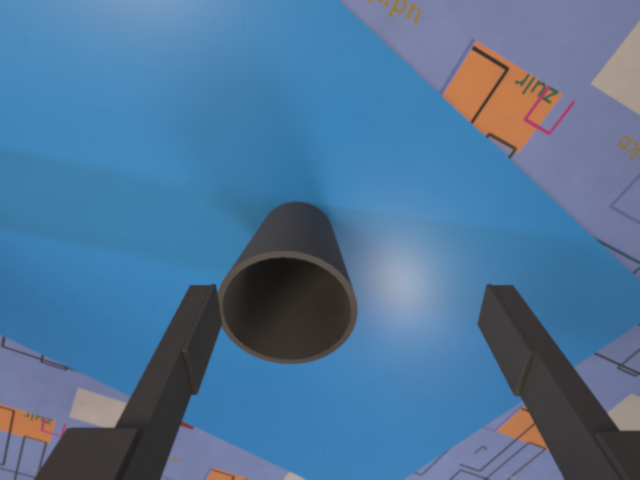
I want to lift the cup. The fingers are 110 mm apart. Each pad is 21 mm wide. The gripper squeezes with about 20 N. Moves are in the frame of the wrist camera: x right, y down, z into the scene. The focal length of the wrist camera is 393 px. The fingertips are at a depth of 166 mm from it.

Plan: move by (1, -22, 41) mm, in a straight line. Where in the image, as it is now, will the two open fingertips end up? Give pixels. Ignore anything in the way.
(240, 250) and (450, 250)

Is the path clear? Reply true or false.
false
